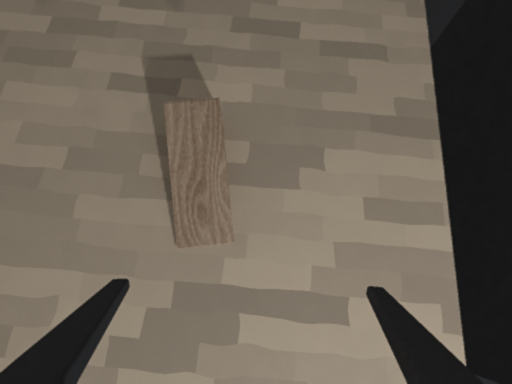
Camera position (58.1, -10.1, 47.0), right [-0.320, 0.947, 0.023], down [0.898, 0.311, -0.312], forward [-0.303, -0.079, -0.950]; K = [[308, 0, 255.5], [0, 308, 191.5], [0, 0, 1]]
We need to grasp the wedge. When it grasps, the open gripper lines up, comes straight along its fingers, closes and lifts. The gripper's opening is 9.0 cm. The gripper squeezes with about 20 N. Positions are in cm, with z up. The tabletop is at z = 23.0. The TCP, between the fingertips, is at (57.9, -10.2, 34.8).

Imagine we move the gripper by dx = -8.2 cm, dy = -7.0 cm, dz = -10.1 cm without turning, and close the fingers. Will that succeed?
Yes

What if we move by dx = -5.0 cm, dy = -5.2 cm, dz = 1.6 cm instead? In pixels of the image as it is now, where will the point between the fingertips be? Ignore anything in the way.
(165, 116)

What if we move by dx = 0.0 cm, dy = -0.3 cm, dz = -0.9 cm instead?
(241, 284)

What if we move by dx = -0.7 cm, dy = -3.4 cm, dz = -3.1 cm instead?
(187, 251)

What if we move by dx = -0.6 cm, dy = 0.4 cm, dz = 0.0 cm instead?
(264, 274)

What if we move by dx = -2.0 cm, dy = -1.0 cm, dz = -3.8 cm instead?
(243, 243)

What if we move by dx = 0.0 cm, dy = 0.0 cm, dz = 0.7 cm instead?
(248, 286)

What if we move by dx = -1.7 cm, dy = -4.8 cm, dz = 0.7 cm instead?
(146, 200)

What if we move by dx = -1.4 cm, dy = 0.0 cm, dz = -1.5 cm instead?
(258, 256)
